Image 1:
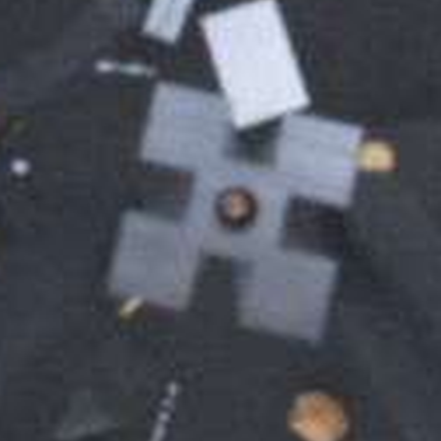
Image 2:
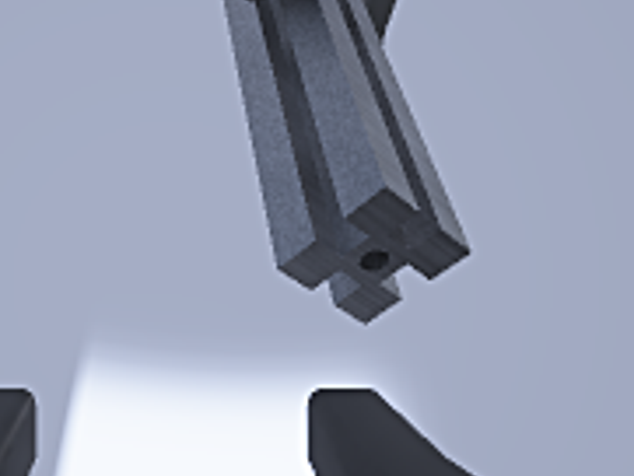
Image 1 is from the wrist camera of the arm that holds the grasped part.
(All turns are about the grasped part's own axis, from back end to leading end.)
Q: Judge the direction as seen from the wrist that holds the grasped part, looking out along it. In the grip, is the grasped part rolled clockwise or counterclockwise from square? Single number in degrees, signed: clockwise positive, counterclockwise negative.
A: 13
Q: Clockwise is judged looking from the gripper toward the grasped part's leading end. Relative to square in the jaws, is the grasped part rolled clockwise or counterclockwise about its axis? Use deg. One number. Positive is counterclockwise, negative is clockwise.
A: -13
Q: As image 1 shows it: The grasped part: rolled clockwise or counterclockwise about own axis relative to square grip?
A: clockwise
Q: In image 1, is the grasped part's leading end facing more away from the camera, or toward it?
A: away
